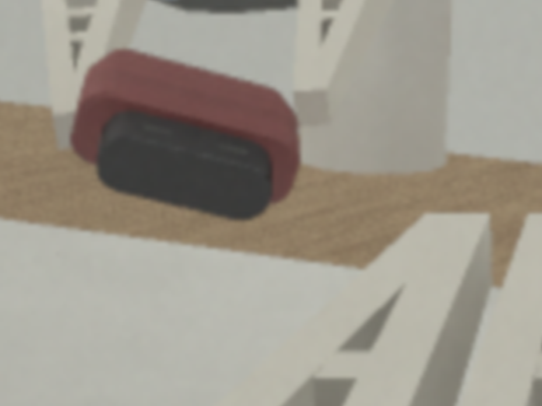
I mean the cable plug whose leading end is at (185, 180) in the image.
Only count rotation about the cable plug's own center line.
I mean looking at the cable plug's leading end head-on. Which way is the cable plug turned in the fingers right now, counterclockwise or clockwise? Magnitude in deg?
24 deg clockwise
